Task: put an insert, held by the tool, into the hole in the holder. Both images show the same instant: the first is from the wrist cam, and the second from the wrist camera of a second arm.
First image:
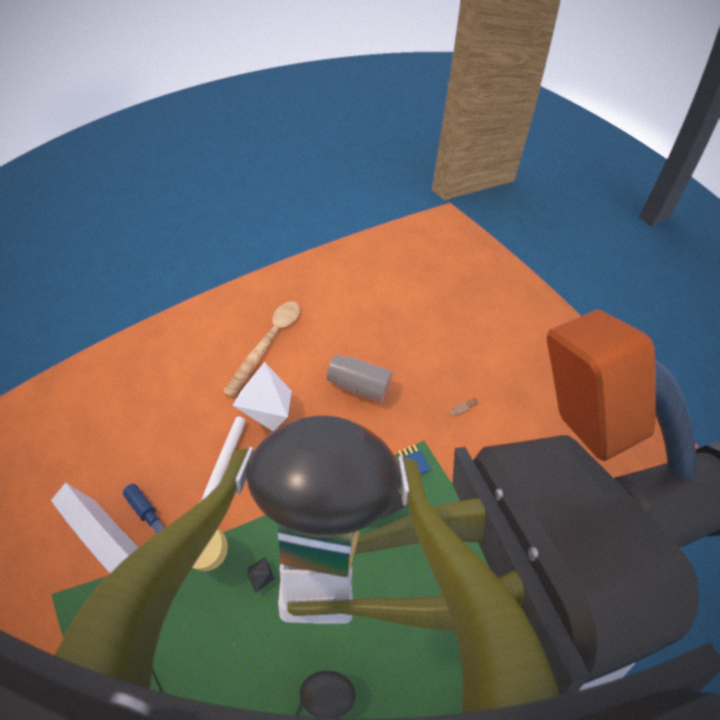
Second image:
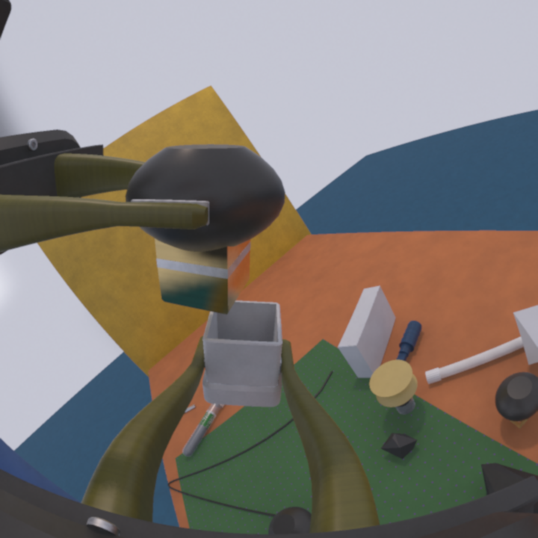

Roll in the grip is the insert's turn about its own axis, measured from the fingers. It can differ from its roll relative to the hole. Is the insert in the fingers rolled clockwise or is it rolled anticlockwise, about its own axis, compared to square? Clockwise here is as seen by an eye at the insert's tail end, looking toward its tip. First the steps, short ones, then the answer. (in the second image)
Across its tip, its midline runs from [179, 286] to [238, 296]
Square in the fingers, that would run from [177, 289] to [239, 294]
So it's rolled about 10° clockwise
So: clockwise
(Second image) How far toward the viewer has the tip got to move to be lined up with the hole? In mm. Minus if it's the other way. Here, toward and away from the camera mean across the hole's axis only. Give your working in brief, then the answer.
The second image: tip at [207, 291], hole at [244, 319]
The first image: tip at [321, 549], hole at [316, 548]
Let g be the gap along the axis, d the offset away from the second image's camera, and s the offset to the right in the second image
s ≈ -11.1 mm
In the second image it looks 8.0 mm out along the axis: 0.81 g + 0.58 d + 0.04 s = 8.0
In the first image it looks 1.6 mm across the axis (right is positive): -0.99 d - 0.11 s = 1.6
Solving: g = 10.7 mm, d = -0.4 mm
So: -0.4
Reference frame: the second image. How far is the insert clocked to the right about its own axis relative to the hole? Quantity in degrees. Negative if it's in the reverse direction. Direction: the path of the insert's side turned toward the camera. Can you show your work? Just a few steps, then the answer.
Across its tip, its midline runs from [179, 286] to [238, 296]
Matched to the hole, that would run from [177, 289] to [239, 293]
So it's rolled about 13° to the left
So: -13
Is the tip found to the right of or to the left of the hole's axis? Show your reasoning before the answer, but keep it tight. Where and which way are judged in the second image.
Tip at [207, 291], hole at [244, 319]
Gap along the axis ≈ 10.6 mm
Pushed straight in, it lands at [209, 320]
Its miss has a component of 35.3 px to the left
Scale that way ≈ 3.17 px/mm
Offset = 35.3 / 3.17 = 11.1 mm
So: left
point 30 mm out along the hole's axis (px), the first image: [317, 478]
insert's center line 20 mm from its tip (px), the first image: [323, 500]
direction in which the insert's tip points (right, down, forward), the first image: [-0.07, 0.95, 0.32]
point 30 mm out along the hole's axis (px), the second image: [246, 228]
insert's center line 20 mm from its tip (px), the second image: [205, 226]
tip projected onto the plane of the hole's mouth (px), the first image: [321, 572]
